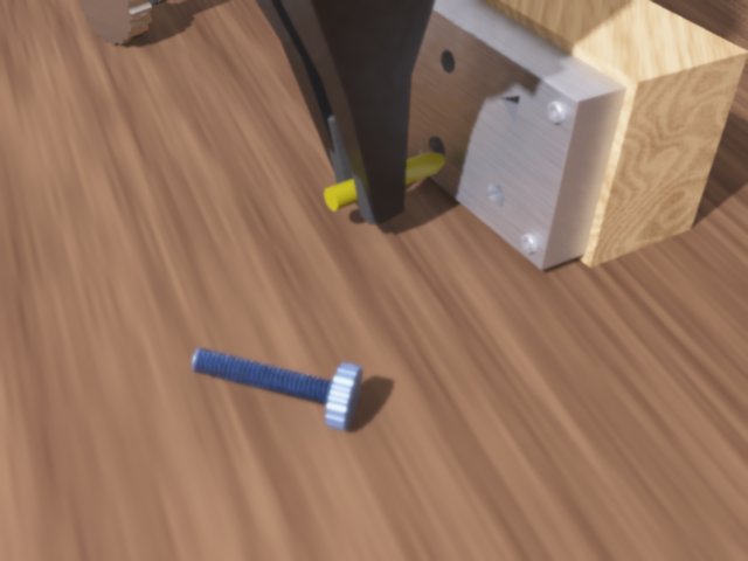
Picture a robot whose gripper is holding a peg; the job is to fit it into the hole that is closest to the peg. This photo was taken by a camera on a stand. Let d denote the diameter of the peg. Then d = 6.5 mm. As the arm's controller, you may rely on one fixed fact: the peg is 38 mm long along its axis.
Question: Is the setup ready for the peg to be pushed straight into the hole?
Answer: No. Swing the peg's back end 3.3° up in the image, pivoting on its tip. Move the peg 3.3 mm up in the image and 4.1 mm away from the camera. Then slide it straight in.
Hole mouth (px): (436, 148)
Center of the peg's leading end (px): (442, 158)
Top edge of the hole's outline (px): (433, 137)
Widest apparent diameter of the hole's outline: 23 px
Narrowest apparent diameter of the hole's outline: 13 px
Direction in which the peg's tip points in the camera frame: [0.82, -0.34, 0.47]
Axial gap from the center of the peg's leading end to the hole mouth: 1.9 mm
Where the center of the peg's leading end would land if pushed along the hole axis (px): (447, 157)
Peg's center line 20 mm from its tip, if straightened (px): (384, 175)
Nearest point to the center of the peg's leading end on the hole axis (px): (431, 150)
